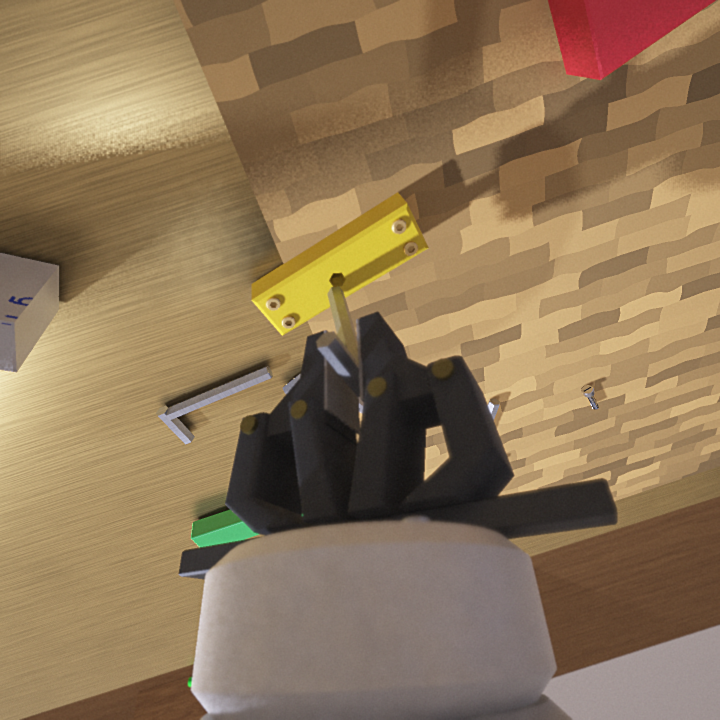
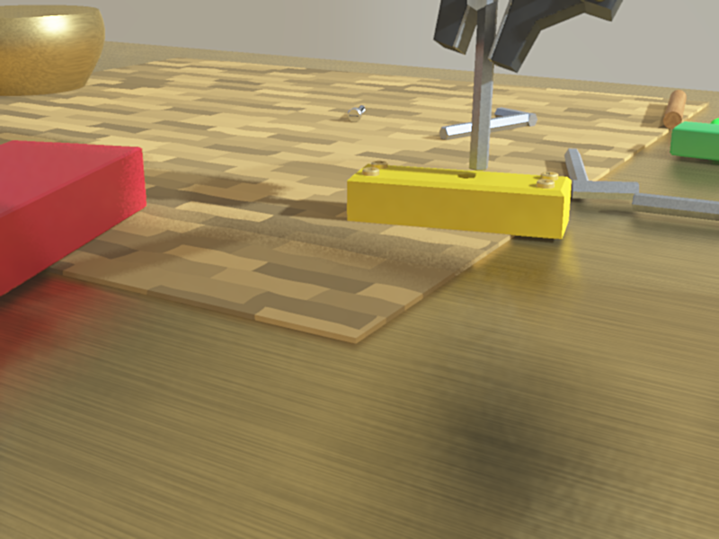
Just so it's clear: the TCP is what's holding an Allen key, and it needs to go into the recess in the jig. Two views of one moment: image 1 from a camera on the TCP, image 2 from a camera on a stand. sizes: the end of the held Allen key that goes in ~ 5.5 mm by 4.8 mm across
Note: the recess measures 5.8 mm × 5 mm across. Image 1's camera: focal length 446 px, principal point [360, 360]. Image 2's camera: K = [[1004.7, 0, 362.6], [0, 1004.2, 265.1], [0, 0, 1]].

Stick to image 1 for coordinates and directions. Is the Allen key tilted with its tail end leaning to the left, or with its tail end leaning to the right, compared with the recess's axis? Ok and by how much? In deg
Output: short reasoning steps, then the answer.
Tip at [335, 292]
30 mm back along its center line: [349, 345]
If it were straight, that would be at [351, 344]
The difference has a component of 2.0 px to the left
At about 3.6 px/mm, that's 2.0 / 3.6 = 0.6 mm
Its tail end leans asin(0.6 / 30) = 1° that way, so its tip points to the right
Answer: Left, 1°
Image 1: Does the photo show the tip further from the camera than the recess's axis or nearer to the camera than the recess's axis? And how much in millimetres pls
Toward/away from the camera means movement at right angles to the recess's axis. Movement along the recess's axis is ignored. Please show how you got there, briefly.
Image 1: tip at [335, 292], recess at [337, 279]
Image 2: tip at [478, 168], recess at [466, 176]
Let g be the gap along the axis, d the offset away from image 1's camera, and s the offset to the right in image 1
s ≈ -1.9 mm
In image 1 it looks 3.8 mm out along the axis: 0.47 g + 0.88 d + 0.01 s = 3.8
In image 2 it looks 2.1 mm out along the axis: 0.97 g + 0.22 d + 0.1 s = 2.1
Solving: g = 1.6 mm, d = 3.5 mm
Answer: Further, 3.5 mm
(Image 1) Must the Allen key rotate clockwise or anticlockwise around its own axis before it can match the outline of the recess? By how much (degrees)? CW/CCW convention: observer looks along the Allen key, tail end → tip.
0°
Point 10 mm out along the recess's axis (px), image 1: [342, 294]
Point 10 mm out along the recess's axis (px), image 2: [467, 139]
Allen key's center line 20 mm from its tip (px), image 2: [482, 95]
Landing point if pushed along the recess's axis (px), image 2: [478, 174]
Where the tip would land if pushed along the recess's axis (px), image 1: [334, 290]
